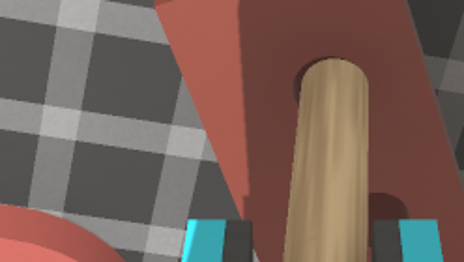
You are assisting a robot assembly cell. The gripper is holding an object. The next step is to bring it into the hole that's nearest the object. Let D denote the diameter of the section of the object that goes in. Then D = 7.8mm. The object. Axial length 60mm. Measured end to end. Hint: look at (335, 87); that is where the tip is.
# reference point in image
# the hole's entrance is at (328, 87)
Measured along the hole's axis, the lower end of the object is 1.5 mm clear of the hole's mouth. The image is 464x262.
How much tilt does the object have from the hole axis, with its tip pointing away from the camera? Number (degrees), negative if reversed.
+1
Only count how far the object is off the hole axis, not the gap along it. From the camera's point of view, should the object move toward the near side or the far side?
Toward the far side.
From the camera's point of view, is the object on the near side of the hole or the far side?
The near side.
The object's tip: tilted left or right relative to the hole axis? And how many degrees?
right, 6°
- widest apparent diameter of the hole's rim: 72 px
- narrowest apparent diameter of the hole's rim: 61 px
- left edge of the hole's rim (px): (292, 92)
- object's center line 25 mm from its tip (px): (327, 228)
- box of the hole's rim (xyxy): [292, 56, 364, 117]
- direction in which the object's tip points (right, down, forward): [0.05, -0.41, 0.91]
